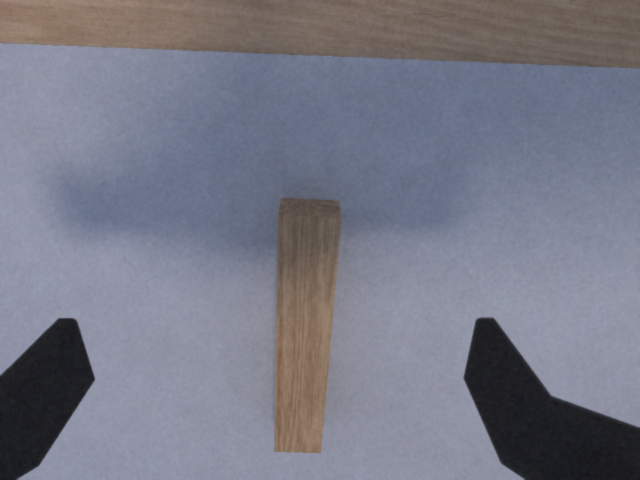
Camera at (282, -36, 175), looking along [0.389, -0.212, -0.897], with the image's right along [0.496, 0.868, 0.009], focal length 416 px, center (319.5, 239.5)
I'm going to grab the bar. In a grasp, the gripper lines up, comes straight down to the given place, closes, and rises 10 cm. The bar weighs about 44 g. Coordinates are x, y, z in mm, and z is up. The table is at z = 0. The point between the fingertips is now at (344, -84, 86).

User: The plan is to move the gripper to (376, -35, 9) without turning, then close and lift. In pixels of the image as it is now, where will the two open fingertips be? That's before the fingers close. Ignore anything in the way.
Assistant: (305, 238) and (540, 238)

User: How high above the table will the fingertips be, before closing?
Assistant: 9 mm

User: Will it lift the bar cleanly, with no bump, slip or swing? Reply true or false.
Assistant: false

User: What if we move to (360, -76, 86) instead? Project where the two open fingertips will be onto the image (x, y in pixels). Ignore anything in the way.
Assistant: (146, 378) and (513, 378)

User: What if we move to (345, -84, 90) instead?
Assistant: (81, 362) and (474, 361)
